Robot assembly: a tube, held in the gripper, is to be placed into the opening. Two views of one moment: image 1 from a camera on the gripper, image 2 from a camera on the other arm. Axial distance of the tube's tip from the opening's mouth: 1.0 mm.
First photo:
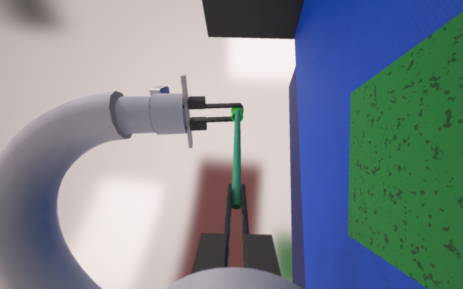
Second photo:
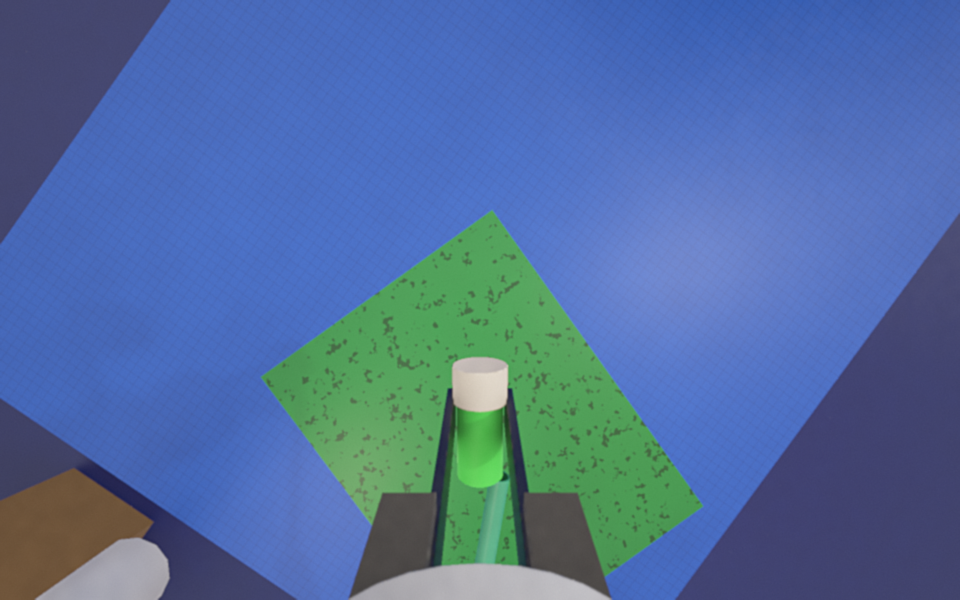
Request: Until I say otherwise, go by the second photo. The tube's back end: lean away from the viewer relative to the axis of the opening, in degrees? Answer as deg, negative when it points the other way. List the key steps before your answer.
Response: Tip at (499, 475)
30 mm back along its center line: (488, 542)
If it were straight, that would be at (499, 542)
The difference has a component of 0.3 px toward the viewer
At about 1.88 px/mm, that's 0.3 / 1.88 = 0.2 mm
Its back end leans asin(0.2 / 30) = 0° that way
Answer: 0
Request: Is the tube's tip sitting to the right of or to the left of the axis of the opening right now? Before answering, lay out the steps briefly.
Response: Tip at (499, 475), opening at (480, 473)
Gap along the axis ≈ 1.0 mm
Pushed straight in, it lands at (499, 473)
Its miss has a component of 19.7 px to the right
Scale that way ≈ 2.47 px/mm
Offset = 19.7 / 2.47 = 8.0 mm
Answer: Right
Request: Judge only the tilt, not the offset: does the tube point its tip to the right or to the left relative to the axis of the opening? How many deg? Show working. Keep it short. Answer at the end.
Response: Tip at (499, 475)
30 mm back along its center line: (488, 542)
If it were straight, that would be at (499, 542)
The difference has a component of 11.0 px to the left
At about 2.41 px/mm, that's 11.0 / 2.41 = 4.6 mm
Its back end leans asin(4.6 / 30) = 9° that way, so its tip points to the right
Answer: Right, 9°
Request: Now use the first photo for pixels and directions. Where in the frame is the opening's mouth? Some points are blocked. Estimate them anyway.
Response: (237, 117)
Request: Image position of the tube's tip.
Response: (237, 112)
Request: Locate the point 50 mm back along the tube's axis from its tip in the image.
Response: (237, 130)
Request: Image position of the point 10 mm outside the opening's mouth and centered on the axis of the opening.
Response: (237, 119)
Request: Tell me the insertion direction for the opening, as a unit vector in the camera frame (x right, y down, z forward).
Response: [0.03, -0.48, 0.88]
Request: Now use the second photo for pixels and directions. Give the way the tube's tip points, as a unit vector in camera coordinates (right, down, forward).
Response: [0.15, -0.98, -0.13]
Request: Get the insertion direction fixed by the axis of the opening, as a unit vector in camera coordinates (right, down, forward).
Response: [0.00, -0.99, -0.13]
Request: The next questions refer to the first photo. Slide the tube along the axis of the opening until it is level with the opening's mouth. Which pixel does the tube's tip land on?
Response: (237, 112)
